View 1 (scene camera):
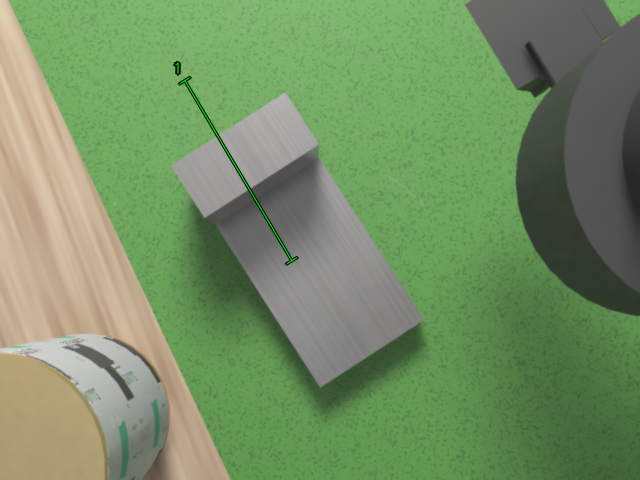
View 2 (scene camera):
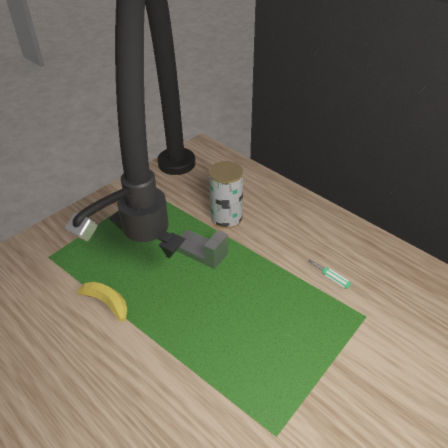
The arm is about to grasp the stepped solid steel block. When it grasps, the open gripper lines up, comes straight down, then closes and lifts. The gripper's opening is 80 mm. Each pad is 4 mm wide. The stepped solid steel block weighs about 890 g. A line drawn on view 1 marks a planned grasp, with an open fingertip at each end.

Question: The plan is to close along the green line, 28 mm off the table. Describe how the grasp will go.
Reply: It's held firmly, and lifts cleanly.
